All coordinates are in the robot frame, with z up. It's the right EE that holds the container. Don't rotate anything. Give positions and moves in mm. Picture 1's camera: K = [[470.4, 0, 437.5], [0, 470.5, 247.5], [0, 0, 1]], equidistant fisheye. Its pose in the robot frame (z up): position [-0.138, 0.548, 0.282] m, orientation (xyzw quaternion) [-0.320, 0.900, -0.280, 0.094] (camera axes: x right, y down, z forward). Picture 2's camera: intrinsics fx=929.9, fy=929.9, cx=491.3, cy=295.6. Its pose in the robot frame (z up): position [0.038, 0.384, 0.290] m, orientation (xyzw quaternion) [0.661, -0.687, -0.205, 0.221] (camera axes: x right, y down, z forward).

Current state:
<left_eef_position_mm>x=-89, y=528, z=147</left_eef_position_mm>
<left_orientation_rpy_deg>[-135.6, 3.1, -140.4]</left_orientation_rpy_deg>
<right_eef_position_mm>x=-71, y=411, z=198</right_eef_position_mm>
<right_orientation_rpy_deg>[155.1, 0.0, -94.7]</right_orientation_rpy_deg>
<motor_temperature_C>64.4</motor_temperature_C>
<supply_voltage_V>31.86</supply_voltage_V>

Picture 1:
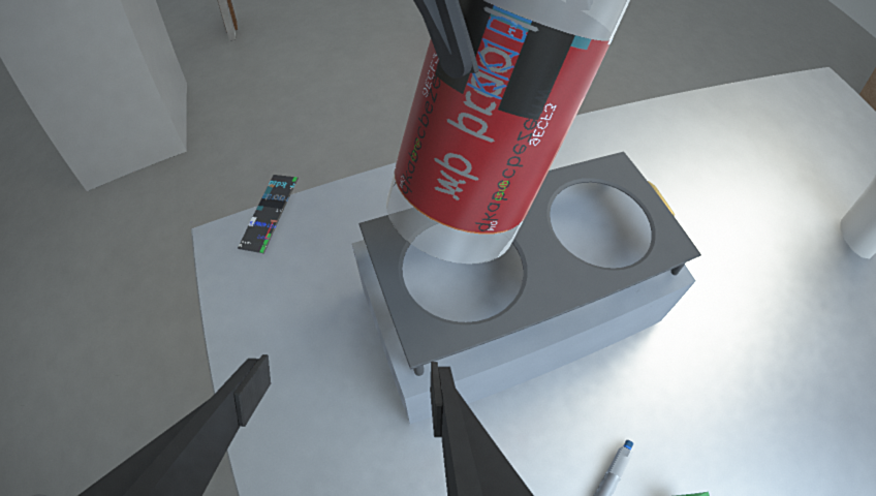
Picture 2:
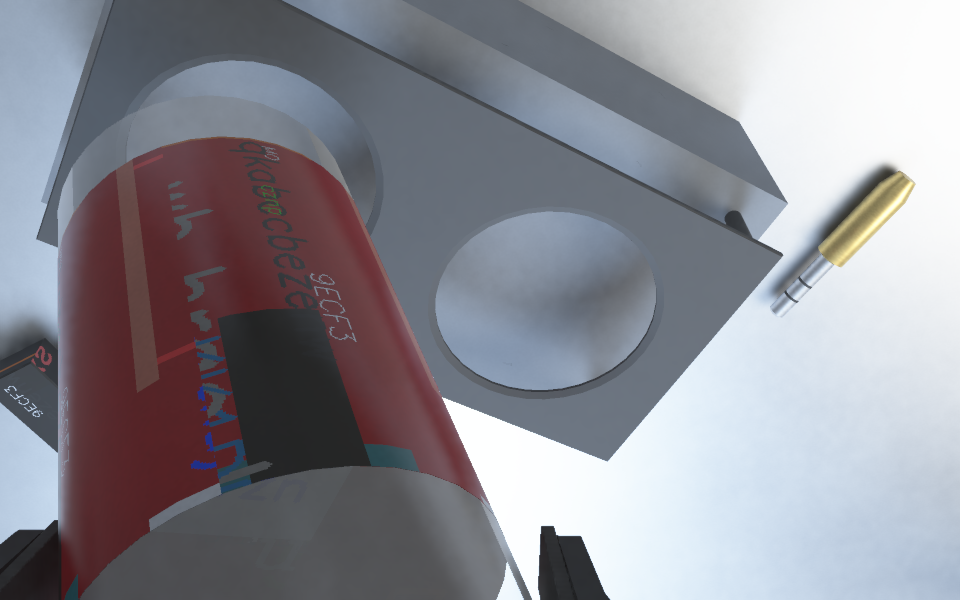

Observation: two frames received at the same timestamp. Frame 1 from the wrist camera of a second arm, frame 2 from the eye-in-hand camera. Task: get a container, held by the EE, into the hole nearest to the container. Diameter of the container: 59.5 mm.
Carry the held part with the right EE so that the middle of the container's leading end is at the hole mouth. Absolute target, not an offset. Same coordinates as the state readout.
x=-80, y=410, z=164
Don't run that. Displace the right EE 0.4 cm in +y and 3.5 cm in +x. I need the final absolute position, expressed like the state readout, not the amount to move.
x=-36, y=415, z=198
